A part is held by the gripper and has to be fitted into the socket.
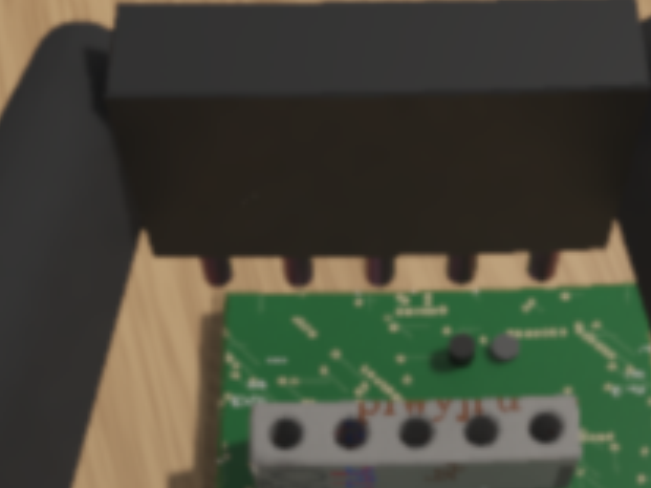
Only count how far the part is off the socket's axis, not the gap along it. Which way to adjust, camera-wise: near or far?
Near.
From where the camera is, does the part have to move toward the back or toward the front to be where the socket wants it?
front
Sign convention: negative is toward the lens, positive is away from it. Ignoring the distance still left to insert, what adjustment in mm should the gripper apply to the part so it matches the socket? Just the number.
-2.1
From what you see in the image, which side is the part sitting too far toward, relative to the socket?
The left
